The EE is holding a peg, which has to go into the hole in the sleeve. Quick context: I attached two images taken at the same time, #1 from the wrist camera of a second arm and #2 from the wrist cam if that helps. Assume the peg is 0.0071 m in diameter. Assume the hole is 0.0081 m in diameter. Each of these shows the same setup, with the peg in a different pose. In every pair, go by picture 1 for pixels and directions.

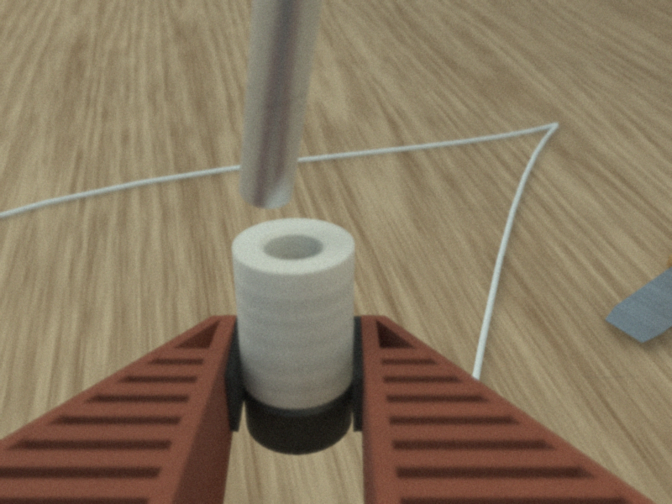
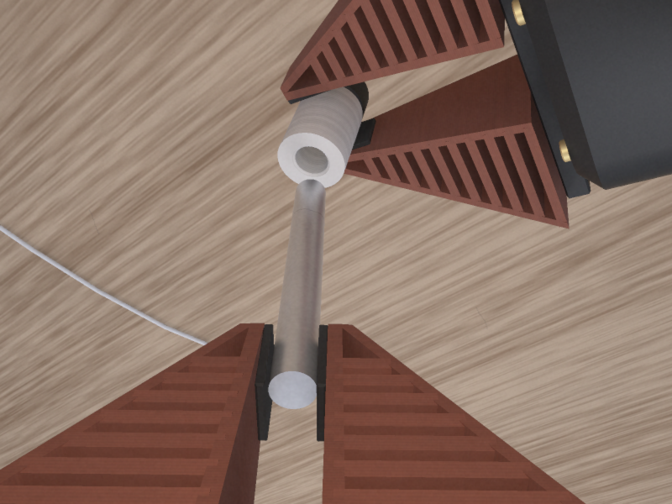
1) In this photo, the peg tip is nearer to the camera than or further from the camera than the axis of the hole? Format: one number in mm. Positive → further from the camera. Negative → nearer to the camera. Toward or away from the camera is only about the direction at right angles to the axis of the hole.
-0.1

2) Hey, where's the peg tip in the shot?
(265, 190)

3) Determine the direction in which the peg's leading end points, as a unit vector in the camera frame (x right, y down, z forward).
[-0.16, 0.68, 0.71]

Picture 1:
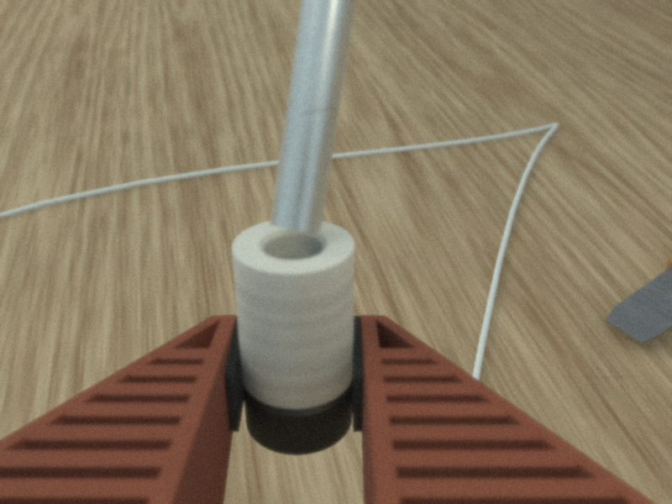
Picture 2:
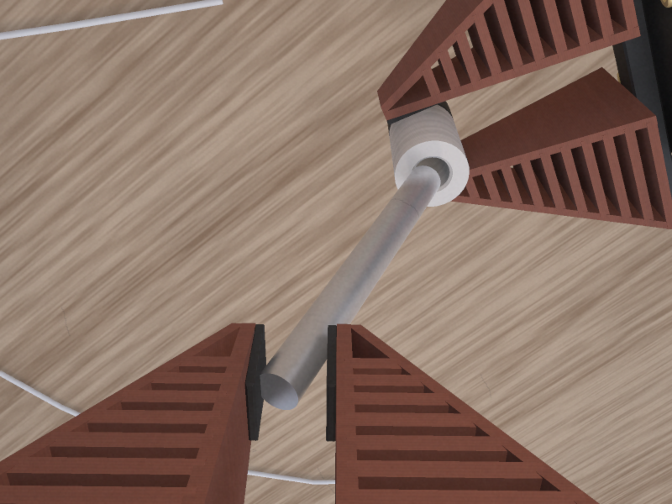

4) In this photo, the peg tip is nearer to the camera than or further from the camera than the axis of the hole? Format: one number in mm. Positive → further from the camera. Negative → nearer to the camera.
1.7

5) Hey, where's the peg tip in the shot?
(295, 228)

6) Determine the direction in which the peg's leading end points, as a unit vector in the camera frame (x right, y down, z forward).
[-0.15, 0.98, 0.09]

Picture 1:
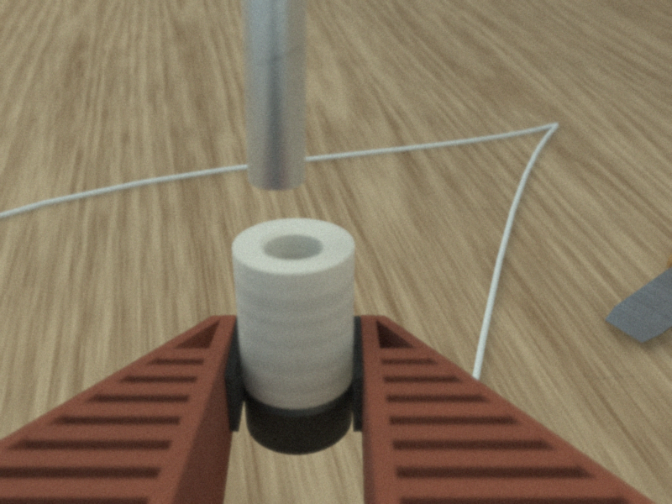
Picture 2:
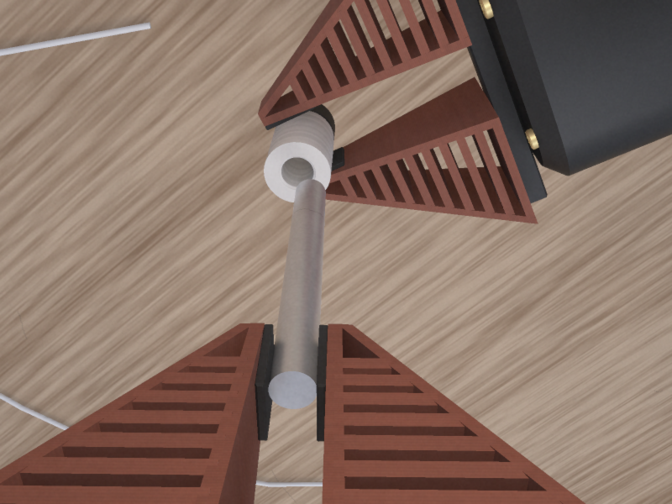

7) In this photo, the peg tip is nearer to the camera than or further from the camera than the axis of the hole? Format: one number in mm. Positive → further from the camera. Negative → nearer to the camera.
-3.6

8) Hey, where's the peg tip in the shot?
(276, 178)

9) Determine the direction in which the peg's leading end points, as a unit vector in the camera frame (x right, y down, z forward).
[-0.03, 0.86, 0.51]
